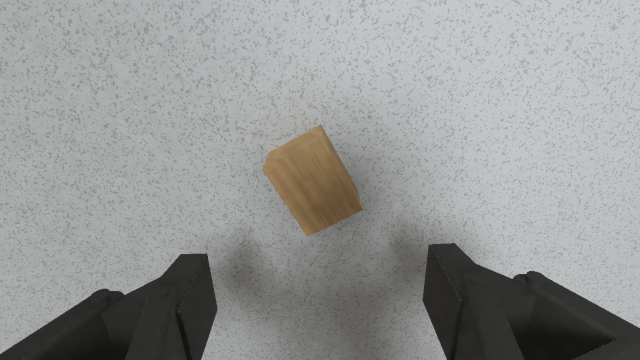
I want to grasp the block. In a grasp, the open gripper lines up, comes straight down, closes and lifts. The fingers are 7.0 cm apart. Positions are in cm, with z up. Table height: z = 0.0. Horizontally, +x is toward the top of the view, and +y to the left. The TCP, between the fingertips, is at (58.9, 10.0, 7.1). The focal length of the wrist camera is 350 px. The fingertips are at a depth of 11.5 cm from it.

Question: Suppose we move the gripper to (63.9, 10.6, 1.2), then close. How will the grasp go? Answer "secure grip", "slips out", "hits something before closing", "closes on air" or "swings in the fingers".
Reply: closes on air

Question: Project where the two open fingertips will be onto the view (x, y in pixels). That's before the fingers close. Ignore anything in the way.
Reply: (220, 96) and (384, 91)
